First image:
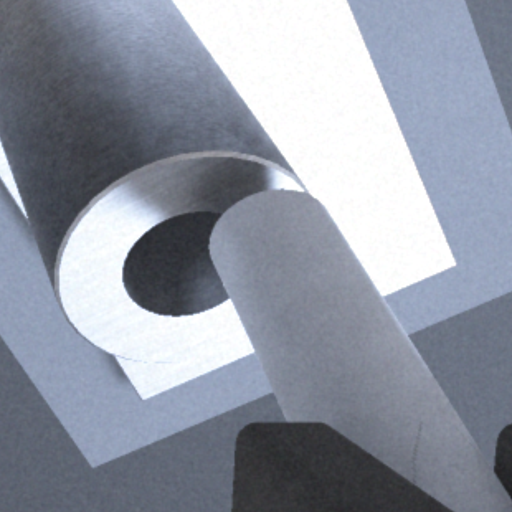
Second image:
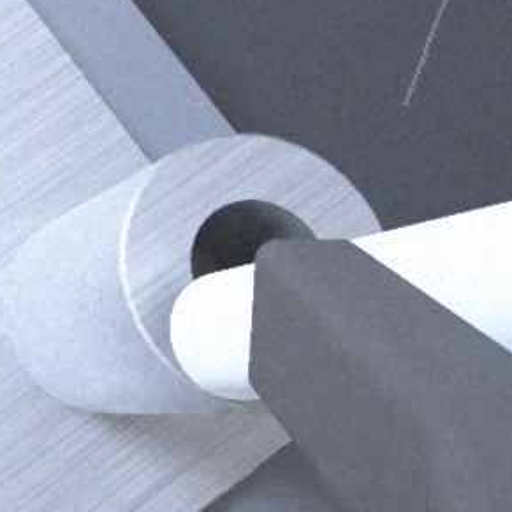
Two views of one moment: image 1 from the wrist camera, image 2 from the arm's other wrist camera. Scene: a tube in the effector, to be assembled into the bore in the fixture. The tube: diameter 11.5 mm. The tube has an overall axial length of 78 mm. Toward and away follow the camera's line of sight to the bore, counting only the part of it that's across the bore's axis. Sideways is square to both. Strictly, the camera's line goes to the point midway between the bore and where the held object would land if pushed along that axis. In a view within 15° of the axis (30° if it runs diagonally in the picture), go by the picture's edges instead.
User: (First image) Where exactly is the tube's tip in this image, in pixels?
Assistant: (270, 238)
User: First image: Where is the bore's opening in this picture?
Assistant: (188, 265)
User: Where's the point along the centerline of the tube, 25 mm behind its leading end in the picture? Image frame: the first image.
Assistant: (369, 419)
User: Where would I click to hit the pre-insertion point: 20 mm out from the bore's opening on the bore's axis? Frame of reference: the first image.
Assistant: (258, 400)
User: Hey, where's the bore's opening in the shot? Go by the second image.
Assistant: (259, 268)
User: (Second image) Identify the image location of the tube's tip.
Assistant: (230, 335)
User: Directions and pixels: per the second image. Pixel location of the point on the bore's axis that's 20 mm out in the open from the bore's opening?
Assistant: (353, 243)
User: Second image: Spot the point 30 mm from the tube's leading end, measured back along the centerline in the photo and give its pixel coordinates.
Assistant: (407, 312)
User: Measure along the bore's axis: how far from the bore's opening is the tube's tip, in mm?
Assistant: 4 mm
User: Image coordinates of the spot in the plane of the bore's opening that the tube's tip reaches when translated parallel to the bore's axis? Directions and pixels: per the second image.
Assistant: (214, 337)
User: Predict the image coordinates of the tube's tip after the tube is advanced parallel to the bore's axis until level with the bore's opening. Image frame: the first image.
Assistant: (254, 212)
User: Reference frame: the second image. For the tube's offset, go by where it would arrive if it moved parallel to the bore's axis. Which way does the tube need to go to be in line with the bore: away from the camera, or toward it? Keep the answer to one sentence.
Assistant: It needs to go away from the camera.
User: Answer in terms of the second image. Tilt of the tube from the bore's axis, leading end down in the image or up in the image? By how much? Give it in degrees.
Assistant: up, 0.7°
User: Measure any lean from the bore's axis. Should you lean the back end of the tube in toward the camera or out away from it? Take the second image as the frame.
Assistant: toward
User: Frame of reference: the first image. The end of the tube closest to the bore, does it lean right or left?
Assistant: It leans right.
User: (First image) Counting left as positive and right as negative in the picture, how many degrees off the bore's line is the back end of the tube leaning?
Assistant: 2.4°
